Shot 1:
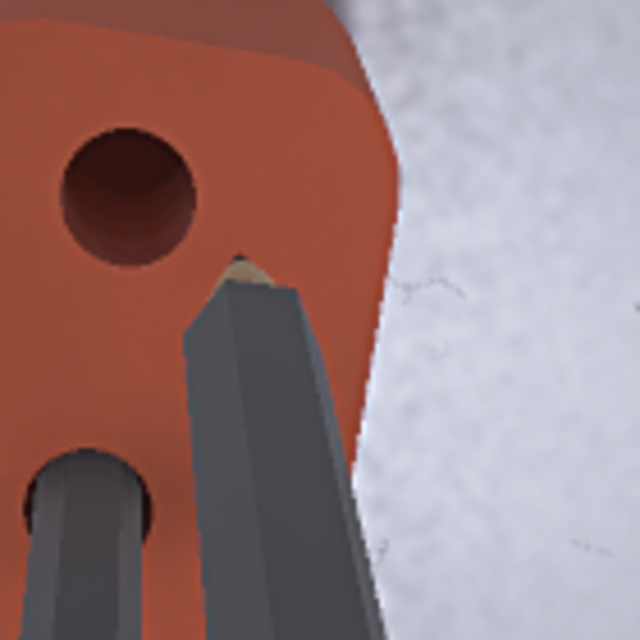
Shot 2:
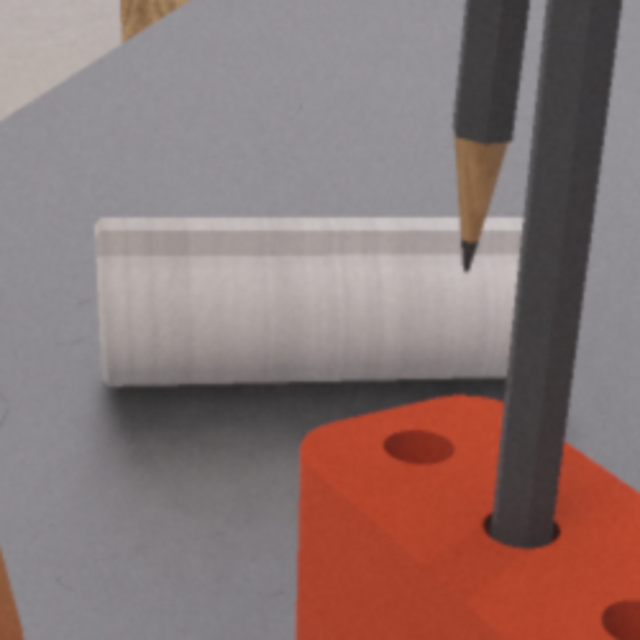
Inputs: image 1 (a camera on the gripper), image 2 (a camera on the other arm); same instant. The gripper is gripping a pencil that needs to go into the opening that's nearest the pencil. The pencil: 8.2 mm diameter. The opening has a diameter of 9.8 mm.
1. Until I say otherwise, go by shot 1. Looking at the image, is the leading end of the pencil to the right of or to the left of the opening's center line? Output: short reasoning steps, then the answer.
Leading end at [239, 260], opening at [128, 198]
Gap along the axis ≈ 23.3 mm
Pushed straight in, it lands at [229, 183]
Its miss has a component of 101.4 px to the right
Scale that way ≈ 14.0 px/mm
Offset = 101.4 / 14.0 = 7.2 mm
So: right
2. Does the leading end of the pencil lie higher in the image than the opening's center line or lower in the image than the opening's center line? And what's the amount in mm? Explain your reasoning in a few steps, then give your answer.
Leading end at [239, 260], opening at [128, 198]
Gap along the axis ≈ 23.3 mm
Pushed straight in, it lands at [229, 183]
Its miss has a component of 14.2 px toward the top of the picture
Scale that way ≈ 14.28 px/mm
Offset = 14.2 / 14.28 = 1.0 mm
So: 1.0 mm higher
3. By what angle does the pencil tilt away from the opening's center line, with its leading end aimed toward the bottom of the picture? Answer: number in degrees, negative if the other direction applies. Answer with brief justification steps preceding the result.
Leading end at [239, 260]
50 mm back along its center line: [282, 538]
If it were straight, that would be at [272, 509]
The difference has a component of 29.8 px toward the bottom of the picture
At about 20.1 px/mm, that's 29.8 / 20.1 = 1.5 mm
Its tail end leans asin(1.5 / 50) = 2° that way, so its leading end points toward the top of the picture
So: -2
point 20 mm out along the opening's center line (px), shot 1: [126, 265]
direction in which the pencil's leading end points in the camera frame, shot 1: [-0.07, -0.50, 0.86]
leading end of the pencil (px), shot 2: [466, 271]
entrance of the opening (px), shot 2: [418, 447]
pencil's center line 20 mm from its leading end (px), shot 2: [483, 119]
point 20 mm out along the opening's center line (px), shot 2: [428, 309]
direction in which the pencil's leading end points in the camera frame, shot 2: [-0.11, 0.84, 0.53]
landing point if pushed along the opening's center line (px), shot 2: [452, 429]
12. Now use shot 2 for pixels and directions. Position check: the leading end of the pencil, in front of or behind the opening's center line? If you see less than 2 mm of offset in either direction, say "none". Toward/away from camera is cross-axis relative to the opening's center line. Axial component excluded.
behind
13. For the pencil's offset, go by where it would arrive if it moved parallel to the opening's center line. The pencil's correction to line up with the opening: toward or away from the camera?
Toward
